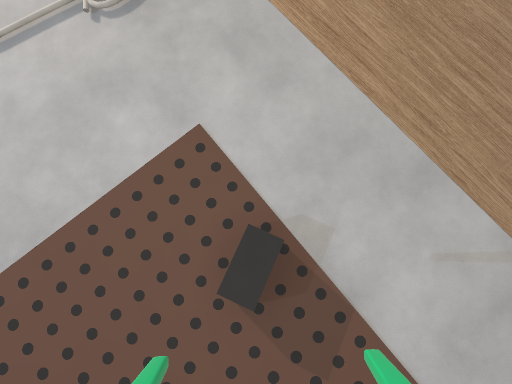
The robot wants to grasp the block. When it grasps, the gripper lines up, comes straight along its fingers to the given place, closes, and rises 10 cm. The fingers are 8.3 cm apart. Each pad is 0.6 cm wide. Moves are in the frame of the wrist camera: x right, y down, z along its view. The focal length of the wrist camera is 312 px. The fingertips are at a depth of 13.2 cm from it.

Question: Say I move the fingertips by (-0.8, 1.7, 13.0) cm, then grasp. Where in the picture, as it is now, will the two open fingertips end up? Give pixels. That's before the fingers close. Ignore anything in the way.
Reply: (201, 298) and (300, 294)

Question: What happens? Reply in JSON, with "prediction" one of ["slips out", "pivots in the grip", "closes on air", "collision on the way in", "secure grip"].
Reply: {"prediction": "slips out"}
